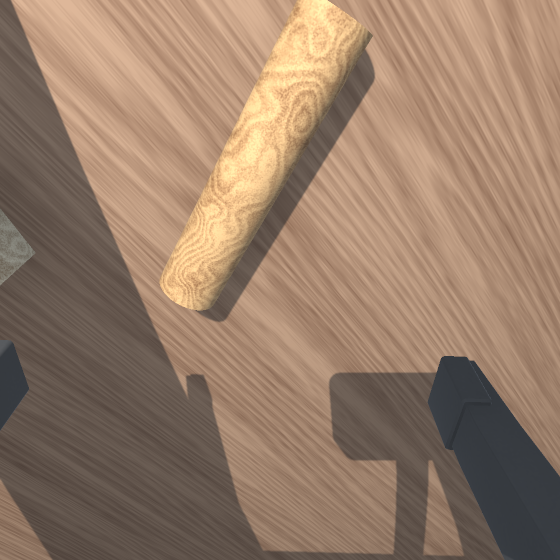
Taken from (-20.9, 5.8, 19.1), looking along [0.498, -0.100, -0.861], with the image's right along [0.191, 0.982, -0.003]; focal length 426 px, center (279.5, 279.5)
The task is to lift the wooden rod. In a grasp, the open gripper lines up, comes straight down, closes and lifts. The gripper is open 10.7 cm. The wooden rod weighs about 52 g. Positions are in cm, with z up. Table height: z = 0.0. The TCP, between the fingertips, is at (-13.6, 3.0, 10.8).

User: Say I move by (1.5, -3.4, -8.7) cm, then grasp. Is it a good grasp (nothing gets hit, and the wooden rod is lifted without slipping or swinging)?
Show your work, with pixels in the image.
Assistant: Open fingertips: (68, 272) and (300, 281)
Their height above the table: 2.1 cm
Way in: clear.
The fingers overlap it by 0.8 cm from their tips.
They meet a corner or a slope.
That's too steep for friction to hold.
Answer: No.

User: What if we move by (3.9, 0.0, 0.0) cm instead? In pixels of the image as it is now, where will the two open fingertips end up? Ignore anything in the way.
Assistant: (85, 461) and (434, 471)

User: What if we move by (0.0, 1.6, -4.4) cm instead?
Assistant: (131, 272) and (440, 284)
